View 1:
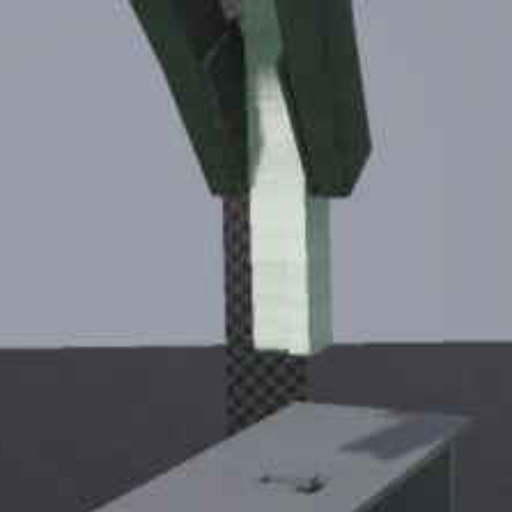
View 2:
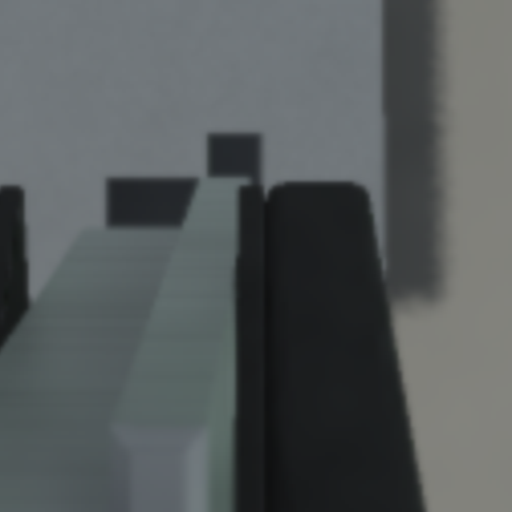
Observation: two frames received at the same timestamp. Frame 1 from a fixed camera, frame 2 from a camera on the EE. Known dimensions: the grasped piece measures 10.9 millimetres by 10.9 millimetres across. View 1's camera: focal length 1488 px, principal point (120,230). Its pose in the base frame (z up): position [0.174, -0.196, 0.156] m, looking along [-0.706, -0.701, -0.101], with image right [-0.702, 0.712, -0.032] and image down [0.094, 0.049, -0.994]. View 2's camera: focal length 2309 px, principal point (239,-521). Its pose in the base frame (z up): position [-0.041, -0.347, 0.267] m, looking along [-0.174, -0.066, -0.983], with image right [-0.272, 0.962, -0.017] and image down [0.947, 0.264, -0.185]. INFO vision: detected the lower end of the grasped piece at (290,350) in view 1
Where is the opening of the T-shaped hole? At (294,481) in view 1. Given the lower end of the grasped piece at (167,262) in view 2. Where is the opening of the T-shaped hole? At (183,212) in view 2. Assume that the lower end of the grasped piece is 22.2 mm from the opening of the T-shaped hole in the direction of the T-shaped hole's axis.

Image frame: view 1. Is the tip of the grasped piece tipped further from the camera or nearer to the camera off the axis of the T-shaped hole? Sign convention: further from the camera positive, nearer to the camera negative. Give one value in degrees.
0
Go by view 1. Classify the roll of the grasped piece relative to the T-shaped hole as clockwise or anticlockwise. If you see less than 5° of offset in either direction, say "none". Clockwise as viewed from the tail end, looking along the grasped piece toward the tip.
none
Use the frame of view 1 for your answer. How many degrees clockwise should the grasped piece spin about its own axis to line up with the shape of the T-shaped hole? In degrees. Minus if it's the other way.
0
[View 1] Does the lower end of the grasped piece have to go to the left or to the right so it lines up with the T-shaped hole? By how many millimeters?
0 mm
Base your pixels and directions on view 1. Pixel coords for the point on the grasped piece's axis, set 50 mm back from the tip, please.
(281,46)
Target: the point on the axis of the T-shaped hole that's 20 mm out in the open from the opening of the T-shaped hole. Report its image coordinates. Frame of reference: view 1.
(292,363)
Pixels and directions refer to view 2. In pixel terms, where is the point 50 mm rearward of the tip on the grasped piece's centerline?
(103,433)
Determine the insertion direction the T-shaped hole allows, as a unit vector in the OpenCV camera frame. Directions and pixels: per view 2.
[0.02, 0.18, 0.98]
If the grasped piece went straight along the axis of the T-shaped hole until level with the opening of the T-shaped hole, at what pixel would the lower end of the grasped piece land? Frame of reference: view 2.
(181,217)
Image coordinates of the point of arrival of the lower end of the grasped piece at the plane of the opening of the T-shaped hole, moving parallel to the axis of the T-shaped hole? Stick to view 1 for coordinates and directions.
(292,481)
